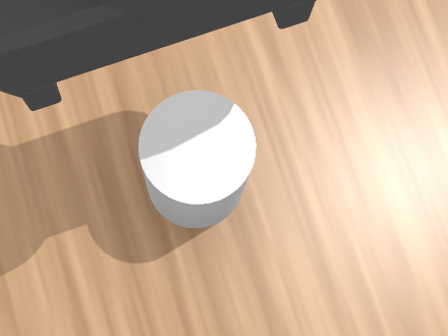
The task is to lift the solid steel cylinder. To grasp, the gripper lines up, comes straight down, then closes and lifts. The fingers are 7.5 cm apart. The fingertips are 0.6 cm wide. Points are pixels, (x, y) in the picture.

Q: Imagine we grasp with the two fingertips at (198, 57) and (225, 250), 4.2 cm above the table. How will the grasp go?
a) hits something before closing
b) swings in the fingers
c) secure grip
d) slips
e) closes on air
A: c
